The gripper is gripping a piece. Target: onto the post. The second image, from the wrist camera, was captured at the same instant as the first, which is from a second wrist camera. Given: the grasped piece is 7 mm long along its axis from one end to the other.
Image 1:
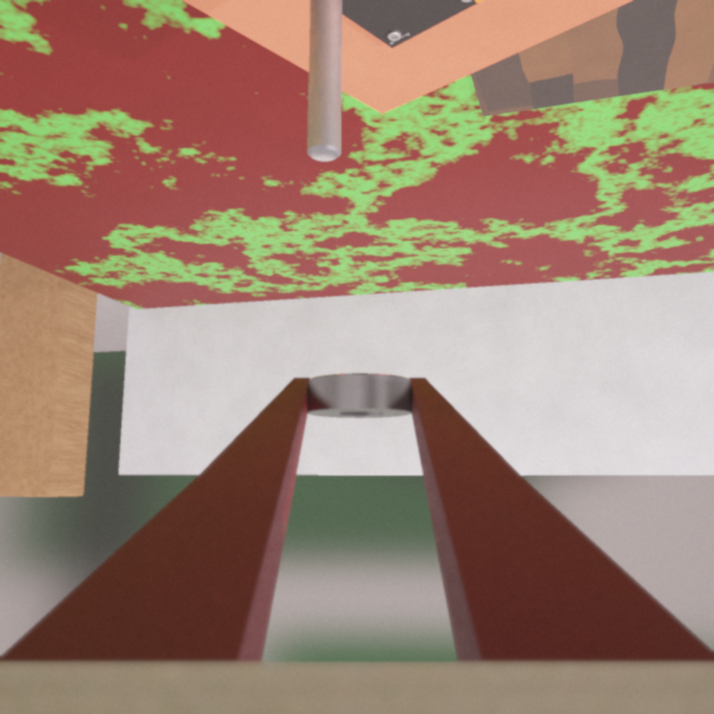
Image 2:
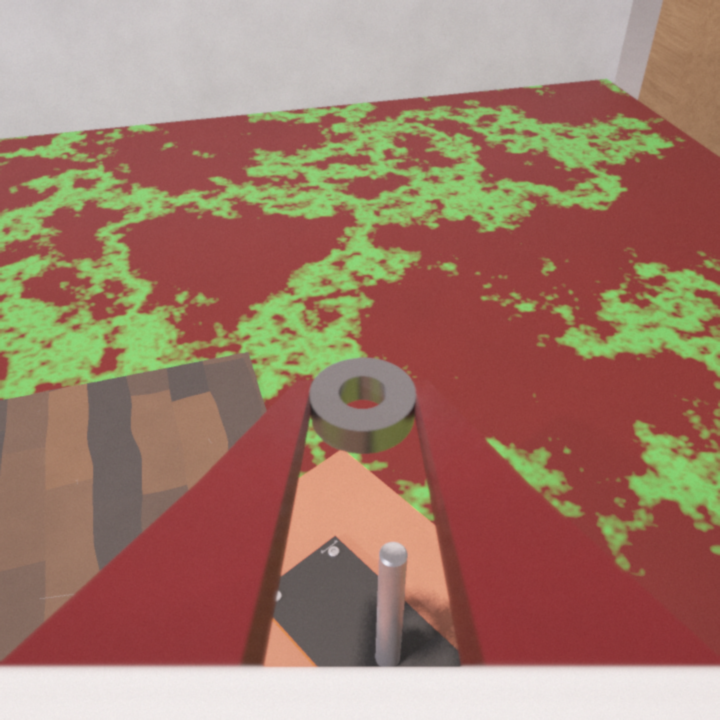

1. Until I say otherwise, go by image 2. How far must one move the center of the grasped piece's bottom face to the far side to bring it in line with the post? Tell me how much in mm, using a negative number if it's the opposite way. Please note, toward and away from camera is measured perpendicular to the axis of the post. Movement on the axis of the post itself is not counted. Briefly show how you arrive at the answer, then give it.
Image 2: leading end at (362, 416), post at (393, 552)
Image 1: leading end at (359, 380), post at (324, 154)
Let g be the gap along the axis, d the offset away from image 2's camera, and s the offset to the right in image 2
s ≈ -8.6 mm
In image 2 it looks 29.1 mm out along the axis: 0.56 g + 0.83 d + 0.03 s = 29.1
In image 1 it looks 48.5 mm out along the axis: 0.9 g + 0.43 d + 0.01 s = 48.5
Solving: g = 54.7 mm, d = -1.6 mm
So: +1.6

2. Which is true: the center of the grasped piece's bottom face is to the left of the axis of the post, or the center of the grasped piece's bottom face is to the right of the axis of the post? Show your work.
Leading end at (362, 416), post at (393, 552)
Gap along the axis ≈ 54.6 mm
Pushed straight on, it lands at (361, 556)
Its miss has a component of 31.5 px left
Scale that way ≈ 3.64 px/mm
Offset = 31.5 / 3.64 = 8.7 mm
So: left

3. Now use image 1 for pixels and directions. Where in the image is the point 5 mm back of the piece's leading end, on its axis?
(359, 402)

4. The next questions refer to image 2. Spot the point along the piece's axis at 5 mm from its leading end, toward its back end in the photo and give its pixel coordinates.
(362, 400)

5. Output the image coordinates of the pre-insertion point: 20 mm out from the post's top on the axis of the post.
(395, 507)

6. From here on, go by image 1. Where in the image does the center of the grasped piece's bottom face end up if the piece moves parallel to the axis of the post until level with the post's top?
(360, 152)
